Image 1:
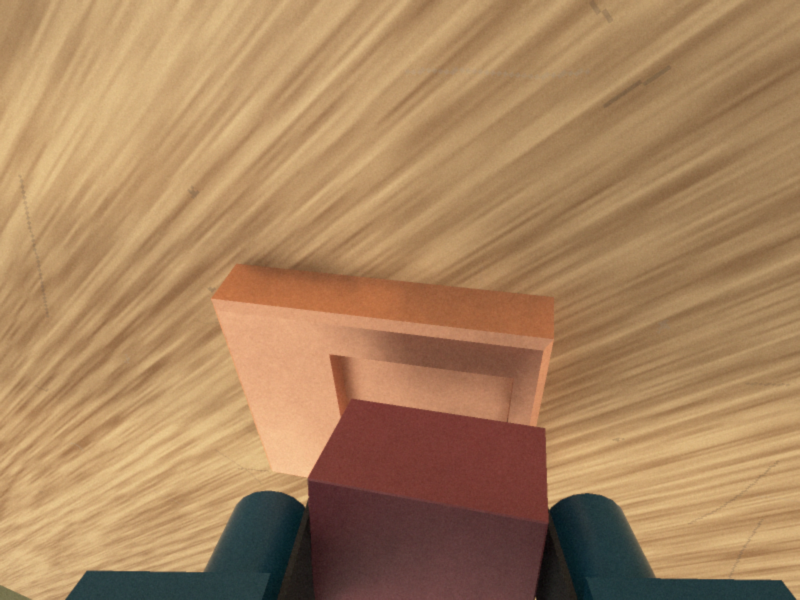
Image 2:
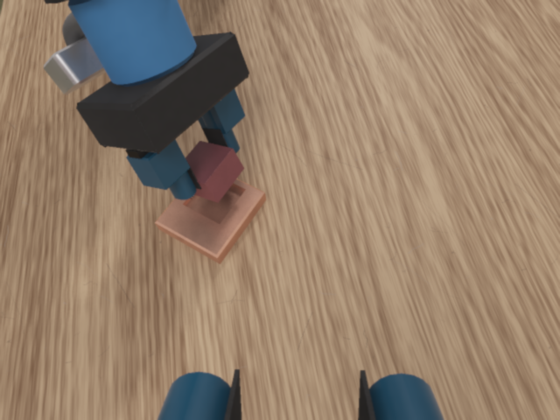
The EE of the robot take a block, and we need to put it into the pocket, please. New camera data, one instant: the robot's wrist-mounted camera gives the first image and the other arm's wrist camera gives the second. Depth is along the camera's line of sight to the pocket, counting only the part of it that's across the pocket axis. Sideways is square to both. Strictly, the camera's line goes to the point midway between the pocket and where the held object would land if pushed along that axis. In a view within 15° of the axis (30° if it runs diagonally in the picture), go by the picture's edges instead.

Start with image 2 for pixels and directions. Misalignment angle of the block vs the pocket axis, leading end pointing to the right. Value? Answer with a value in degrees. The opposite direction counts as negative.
11
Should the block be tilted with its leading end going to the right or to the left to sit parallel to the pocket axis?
left
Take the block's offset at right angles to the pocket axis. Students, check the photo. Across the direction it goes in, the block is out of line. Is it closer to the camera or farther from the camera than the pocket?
Farther
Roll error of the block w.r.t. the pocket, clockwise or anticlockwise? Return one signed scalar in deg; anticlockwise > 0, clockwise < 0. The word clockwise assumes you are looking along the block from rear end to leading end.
0
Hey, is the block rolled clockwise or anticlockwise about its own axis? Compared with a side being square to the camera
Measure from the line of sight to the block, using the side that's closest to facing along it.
anticlockwise
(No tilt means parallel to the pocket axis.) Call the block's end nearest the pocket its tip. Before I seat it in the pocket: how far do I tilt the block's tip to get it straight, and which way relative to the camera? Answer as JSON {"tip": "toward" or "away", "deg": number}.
{"tip": "away", "deg": 14}
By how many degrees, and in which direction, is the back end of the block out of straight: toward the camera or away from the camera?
14°, away from the camera
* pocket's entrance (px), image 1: (420, 423)
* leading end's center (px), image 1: (439, 488)
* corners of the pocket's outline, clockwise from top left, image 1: (329, 354), (514, 378), (499, 482), (347, 457)
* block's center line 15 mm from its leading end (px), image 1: (425, 554)
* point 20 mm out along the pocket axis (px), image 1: (399, 515)
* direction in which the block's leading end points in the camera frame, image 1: [0.21, -0.37, 0.90]
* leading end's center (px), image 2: (215, 180)
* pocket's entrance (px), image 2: (214, 196)
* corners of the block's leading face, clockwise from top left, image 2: (212, 159), (244, 168), (218, 203), (186, 192)
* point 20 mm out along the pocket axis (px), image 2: (209, 182)
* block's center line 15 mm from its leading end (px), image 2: (205, 166)
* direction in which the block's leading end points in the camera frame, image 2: [0.33, 0.60, 0.73]
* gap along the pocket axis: 13.8 mm
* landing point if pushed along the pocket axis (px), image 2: (218, 190)
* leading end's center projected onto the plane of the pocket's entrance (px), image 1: (450, 426)
